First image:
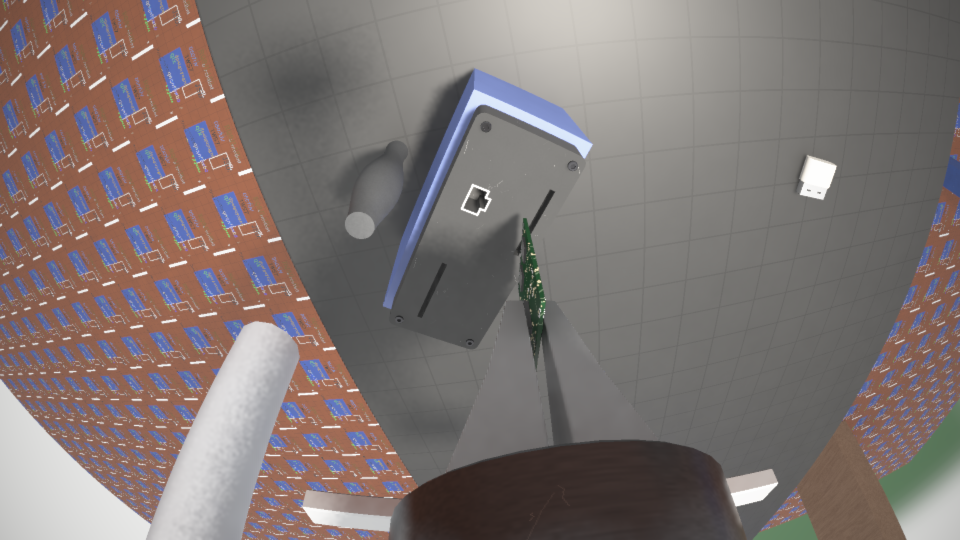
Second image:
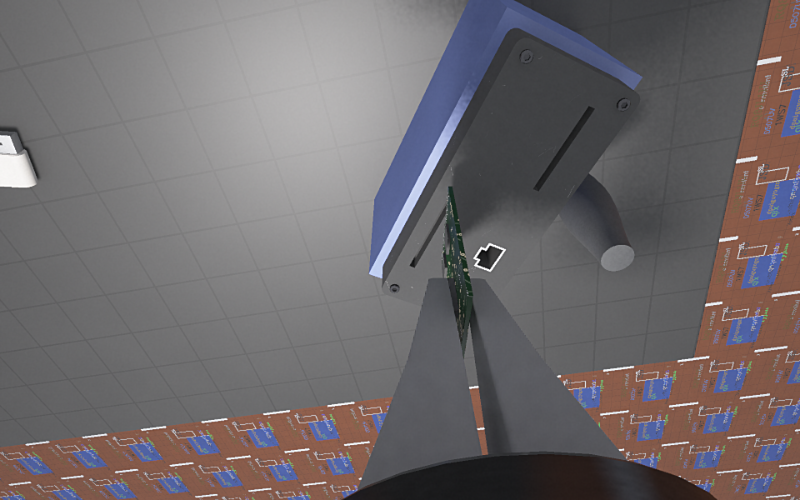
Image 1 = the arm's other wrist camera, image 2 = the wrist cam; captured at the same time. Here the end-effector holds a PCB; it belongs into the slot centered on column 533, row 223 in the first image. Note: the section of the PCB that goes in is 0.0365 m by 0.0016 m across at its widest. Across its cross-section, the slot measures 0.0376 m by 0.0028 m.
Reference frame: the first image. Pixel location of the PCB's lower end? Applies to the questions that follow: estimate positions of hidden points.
[522, 253]
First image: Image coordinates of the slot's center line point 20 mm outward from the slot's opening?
[539, 245]
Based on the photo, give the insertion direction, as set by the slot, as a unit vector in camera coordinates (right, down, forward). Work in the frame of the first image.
[0.00, -0.56, 0.83]
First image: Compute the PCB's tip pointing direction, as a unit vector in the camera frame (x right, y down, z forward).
[0.00, -0.53, 0.85]
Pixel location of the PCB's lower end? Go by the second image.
[446, 225]
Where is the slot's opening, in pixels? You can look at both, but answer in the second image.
[430, 235]
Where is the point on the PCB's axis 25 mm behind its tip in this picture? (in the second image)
[452, 263]
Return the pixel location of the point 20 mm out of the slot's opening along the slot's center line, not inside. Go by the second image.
[433, 262]
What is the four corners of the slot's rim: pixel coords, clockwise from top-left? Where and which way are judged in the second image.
[447, 199], [453, 201], [414, 267], [409, 265]
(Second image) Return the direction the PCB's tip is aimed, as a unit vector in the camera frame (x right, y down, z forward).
[0.00, -0.60, 0.80]
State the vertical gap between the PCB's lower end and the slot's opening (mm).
9.1 mm
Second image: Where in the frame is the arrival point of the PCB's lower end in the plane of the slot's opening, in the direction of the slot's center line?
[444, 213]
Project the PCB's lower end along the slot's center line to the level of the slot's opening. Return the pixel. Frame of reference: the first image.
[520, 243]
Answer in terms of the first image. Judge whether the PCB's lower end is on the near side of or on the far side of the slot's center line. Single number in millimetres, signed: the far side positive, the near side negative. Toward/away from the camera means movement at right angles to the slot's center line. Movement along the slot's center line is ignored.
+9.1
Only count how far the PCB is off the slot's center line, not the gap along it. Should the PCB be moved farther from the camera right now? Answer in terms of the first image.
No
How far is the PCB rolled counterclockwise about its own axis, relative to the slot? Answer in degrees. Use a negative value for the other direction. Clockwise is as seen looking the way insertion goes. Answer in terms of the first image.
+23.0
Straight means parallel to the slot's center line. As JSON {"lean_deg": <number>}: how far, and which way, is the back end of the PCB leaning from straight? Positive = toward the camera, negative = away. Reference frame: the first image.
{"lean_deg": 2.0}
